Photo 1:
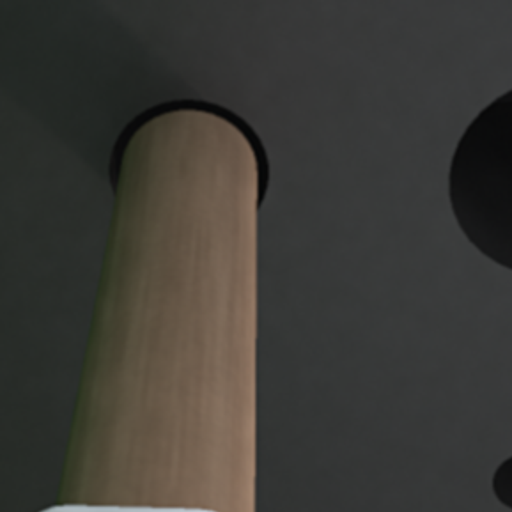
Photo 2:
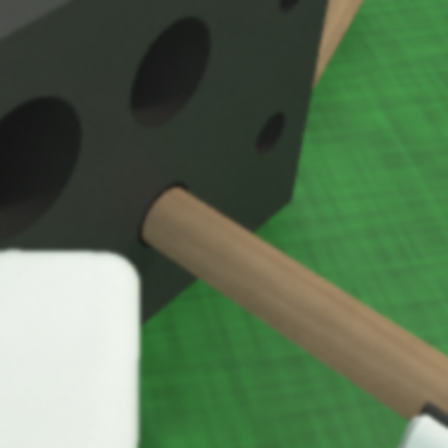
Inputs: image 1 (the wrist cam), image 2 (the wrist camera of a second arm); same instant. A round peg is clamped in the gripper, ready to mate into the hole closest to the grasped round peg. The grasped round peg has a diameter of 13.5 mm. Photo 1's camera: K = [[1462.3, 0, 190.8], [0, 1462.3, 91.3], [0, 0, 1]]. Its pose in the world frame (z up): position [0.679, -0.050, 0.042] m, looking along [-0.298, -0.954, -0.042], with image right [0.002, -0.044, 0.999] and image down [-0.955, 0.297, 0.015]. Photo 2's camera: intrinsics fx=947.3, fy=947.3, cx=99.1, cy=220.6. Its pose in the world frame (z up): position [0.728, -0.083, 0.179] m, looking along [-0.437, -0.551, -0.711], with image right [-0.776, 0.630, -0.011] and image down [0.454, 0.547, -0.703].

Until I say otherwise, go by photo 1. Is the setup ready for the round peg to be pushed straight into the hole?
Yes. It's lined up and straight, so guide it straight in.
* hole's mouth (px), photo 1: [189, 172]
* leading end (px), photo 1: [189, 171]
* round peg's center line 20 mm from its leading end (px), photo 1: [178, 274]
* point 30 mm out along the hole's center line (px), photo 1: [172, 338]
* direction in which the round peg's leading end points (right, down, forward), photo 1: [0.04, -0.40, 0.91]
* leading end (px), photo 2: [164, 215]
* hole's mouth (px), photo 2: [164, 215]
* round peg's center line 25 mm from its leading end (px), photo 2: [256, 276]
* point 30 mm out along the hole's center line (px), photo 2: [276, 289]
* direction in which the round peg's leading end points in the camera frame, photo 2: [-0.71, -0.49, 0.50]
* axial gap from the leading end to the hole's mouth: 0.2 mm
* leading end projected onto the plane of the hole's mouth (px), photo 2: [163, 215]
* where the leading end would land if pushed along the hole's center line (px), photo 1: [189, 171]
